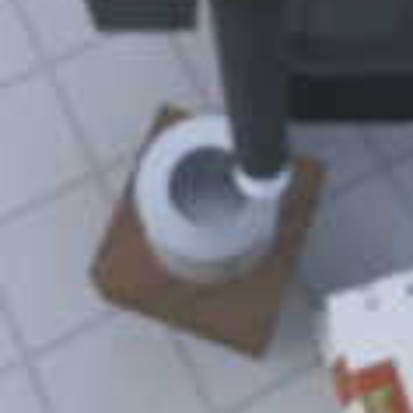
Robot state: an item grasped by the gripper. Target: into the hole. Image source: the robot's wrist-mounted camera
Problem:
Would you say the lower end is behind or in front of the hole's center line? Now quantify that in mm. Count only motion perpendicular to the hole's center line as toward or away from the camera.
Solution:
Behind, 1.6 mm

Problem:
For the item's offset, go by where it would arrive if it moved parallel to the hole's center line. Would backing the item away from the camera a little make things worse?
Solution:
Yes

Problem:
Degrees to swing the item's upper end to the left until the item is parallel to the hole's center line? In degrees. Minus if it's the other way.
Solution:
-3

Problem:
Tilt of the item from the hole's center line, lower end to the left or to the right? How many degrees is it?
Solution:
Right, 3°

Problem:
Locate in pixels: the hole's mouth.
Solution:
[208, 185]

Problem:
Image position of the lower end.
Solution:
[262, 173]

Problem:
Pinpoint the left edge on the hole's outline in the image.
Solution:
[167, 185]

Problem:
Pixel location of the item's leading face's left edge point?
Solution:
[241, 173]

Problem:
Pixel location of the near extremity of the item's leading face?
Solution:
[263, 194]

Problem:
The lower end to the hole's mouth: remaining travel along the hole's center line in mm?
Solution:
Can't tell exactly when looking along the axis: probably 0 to 17 mm. A side view would help.

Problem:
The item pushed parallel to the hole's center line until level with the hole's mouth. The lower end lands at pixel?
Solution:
[262, 177]

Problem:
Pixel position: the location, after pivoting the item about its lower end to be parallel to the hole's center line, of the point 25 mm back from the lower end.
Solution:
[266, 134]
